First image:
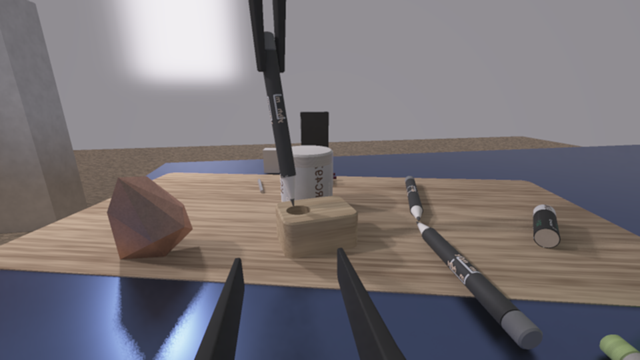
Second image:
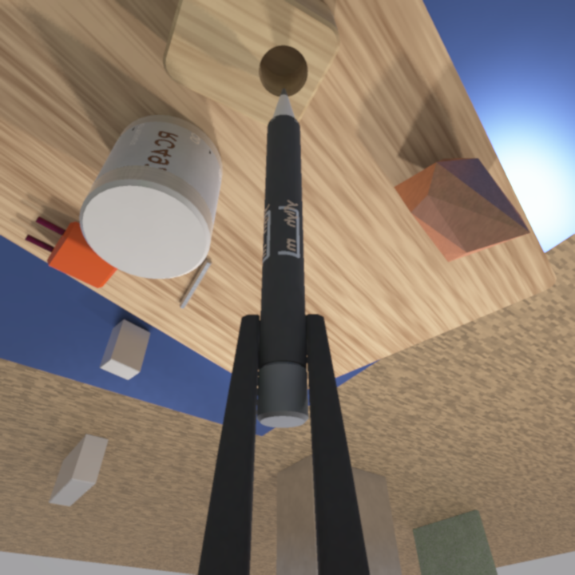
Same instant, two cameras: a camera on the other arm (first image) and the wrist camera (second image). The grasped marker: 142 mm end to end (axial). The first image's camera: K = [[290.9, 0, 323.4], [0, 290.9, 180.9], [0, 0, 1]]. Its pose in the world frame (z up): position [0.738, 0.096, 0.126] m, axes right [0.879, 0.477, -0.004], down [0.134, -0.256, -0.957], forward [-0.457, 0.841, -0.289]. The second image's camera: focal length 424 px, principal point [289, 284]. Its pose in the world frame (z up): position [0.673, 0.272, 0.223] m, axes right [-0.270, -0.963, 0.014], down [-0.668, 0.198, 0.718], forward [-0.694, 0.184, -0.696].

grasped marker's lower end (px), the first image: [293, 205]
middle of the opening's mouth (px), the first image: [298, 210]
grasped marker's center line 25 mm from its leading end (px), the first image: [288, 177]
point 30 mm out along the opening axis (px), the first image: [297, 176]
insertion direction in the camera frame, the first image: [0.00, 0.96, 0.29]
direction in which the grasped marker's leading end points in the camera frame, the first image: [0.15, 0.98, 0.14]
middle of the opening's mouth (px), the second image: [283, 72]
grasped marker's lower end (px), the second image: [283, 89]
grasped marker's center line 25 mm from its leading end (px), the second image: [283, 126]
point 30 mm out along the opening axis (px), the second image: [283, 101]
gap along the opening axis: 2.1 mm
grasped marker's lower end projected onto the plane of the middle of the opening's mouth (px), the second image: [283, 87]
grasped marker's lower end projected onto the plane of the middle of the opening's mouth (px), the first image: [293, 208]

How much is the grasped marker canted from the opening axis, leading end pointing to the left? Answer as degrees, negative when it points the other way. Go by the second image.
-1

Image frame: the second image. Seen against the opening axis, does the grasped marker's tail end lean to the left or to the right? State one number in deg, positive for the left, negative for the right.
1

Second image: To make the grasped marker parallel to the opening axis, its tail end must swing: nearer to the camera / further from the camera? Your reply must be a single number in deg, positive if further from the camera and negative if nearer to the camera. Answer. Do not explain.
-12

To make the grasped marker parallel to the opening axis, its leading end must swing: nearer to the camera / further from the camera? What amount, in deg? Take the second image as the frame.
12° further

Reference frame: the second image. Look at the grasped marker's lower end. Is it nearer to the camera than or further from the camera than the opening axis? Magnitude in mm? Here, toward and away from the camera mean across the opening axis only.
6.4 mm further

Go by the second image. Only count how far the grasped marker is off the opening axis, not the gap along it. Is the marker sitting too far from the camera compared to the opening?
Yes

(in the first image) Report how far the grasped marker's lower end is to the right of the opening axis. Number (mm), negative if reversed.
-4.2
